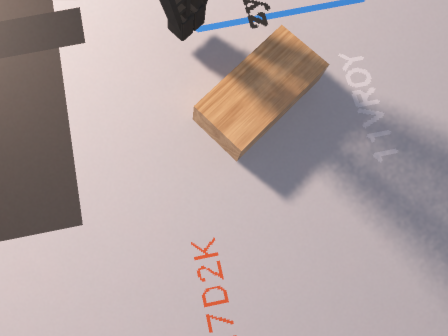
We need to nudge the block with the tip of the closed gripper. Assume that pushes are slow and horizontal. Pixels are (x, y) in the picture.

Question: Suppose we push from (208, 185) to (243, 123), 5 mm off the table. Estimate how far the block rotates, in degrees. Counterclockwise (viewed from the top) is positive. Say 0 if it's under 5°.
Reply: 0
